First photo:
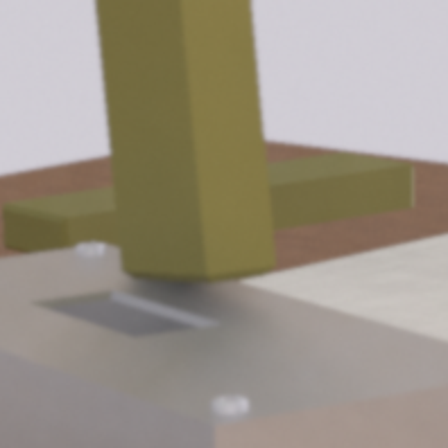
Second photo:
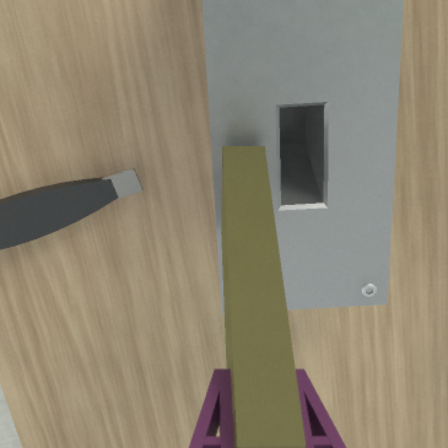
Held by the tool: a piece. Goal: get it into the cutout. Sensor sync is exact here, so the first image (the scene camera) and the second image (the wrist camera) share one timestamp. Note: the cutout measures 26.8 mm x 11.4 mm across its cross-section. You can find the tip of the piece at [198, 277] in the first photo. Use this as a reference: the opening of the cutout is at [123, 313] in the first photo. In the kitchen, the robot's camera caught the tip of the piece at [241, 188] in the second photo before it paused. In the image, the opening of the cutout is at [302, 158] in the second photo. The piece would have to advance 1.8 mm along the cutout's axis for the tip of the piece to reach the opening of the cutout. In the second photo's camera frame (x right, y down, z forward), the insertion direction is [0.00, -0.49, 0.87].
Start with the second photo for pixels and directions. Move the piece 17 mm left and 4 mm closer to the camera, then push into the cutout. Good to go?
No. That move goes the wrong way. Swing the piece's tail end 7.6 deg closer to the camera, pivoting on its tip. Roll it 3.6 deg counterclockwise, as seen from its tail end. Move the piece 17 mm right and 4 mm closer to the camera. Then guide it straight in.

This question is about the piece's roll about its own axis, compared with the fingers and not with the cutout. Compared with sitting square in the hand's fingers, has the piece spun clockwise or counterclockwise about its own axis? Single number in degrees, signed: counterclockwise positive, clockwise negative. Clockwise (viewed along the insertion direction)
0.0

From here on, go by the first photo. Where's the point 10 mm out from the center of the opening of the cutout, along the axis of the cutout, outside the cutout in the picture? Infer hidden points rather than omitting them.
[120, 239]

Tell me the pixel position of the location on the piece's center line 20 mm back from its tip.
[184, 132]

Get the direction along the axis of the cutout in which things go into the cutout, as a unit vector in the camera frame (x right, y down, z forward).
[0.03, 0.96, 0.29]

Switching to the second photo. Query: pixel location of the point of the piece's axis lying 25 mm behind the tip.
[246, 241]

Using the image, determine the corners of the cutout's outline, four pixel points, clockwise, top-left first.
[279, 108], [324, 105], [324, 204], [281, 206]

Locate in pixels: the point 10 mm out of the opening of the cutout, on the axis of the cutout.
[306, 172]

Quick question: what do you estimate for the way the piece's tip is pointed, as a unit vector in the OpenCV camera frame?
[-0.01, -0.61, 0.80]

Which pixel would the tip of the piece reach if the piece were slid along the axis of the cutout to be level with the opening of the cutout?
[241, 186]

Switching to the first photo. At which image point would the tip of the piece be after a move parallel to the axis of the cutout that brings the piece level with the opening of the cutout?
[198, 290]

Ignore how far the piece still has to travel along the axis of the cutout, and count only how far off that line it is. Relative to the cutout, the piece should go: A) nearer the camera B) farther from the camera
A

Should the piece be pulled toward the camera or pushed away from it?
pulled
